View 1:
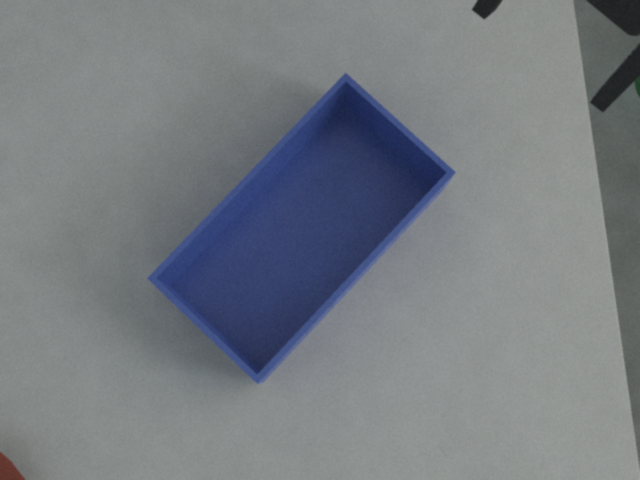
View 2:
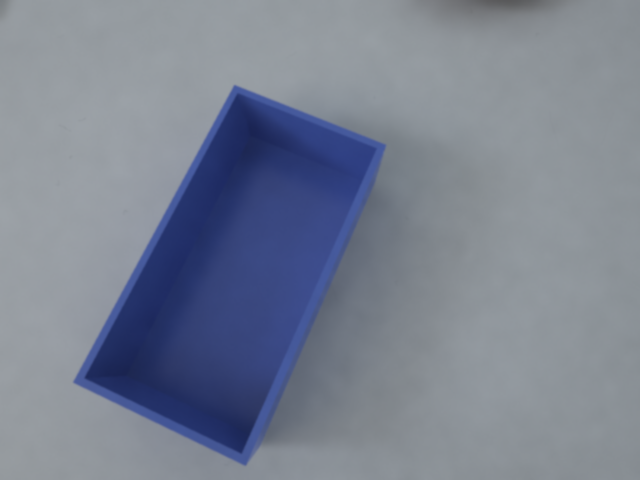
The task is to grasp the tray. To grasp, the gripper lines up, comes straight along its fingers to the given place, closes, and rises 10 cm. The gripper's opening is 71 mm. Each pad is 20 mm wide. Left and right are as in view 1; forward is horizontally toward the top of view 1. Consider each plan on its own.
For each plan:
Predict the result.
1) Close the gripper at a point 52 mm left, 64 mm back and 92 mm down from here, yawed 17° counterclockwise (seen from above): It's held firmly, and lifts cleanly.
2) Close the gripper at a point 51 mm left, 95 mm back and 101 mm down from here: It's held firmly, and lifts cleanly.
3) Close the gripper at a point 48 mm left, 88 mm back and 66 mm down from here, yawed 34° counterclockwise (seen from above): The fingers miss it, and close on air.
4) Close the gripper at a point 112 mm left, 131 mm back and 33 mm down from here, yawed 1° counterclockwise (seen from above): The fingers miss it, and close on air.
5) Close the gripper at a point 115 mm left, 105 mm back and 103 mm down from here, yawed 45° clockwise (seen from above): It's held firmly, and lifts cleanly.
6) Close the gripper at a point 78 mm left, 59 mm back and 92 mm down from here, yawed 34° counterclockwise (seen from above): A finger hits the tray on the way in.
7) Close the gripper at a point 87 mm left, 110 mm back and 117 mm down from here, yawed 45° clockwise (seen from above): A finger hits the tray on the way in.
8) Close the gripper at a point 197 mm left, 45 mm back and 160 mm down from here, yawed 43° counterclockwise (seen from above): A finger hits the table on the way in.
